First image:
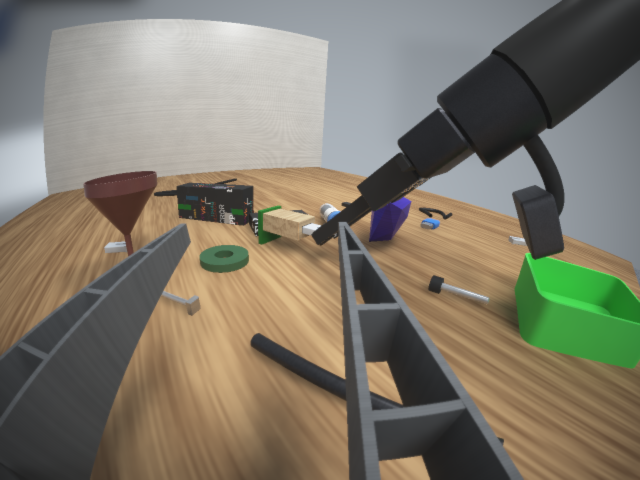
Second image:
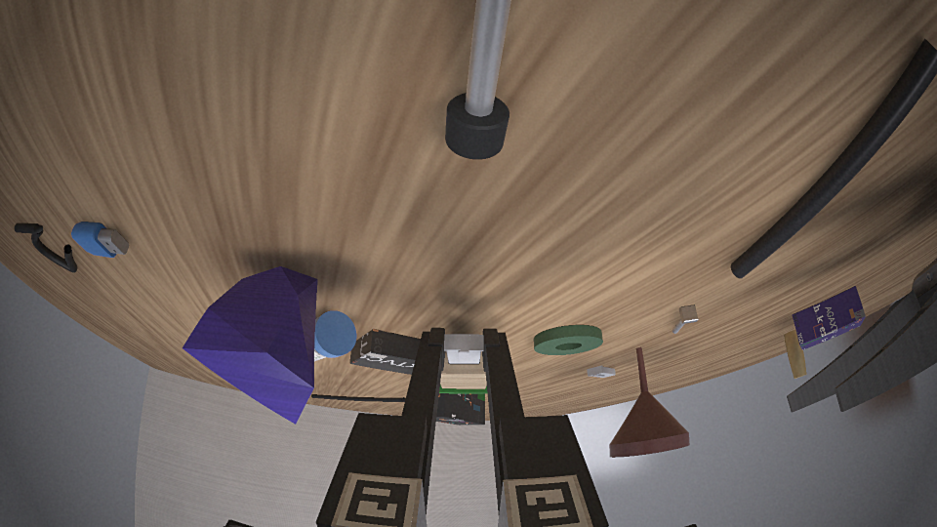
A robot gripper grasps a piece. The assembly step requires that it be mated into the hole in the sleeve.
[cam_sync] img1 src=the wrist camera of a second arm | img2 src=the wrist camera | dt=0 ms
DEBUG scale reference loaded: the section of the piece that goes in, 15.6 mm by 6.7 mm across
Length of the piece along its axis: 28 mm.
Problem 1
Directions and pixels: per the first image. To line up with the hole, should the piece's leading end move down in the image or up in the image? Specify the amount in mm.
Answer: 0 mm

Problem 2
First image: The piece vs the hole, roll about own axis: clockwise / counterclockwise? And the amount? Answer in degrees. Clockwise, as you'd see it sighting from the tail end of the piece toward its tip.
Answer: 0 degrees

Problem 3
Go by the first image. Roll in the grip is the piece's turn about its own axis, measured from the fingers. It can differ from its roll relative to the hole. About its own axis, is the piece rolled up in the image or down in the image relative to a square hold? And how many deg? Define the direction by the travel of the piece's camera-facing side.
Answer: 0 degrees

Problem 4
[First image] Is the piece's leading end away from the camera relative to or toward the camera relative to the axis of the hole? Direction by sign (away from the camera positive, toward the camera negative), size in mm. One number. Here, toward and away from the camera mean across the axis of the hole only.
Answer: 0

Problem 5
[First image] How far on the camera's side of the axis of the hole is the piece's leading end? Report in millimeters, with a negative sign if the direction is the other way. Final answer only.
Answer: 0
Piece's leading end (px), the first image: [307, 228]
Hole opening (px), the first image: [306, 228]
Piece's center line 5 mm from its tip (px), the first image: [311, 229]
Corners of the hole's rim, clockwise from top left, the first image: [302, 226], [311, 222], [311, 229], [301, 233]
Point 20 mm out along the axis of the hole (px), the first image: [324, 232]
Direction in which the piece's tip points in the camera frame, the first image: [-0.85, -0.22, 0.48]
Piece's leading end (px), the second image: [464, 357]
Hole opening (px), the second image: [464, 357]
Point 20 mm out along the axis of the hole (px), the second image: [464, 347]
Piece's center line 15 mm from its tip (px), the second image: [463, 349]
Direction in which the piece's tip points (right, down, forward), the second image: [-0.01, 0.48, 0.88]
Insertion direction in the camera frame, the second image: [-0.01, 0.48, 0.88]
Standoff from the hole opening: 0 mm
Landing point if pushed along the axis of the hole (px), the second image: [464, 357]
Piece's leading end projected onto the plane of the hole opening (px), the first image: [306, 228]
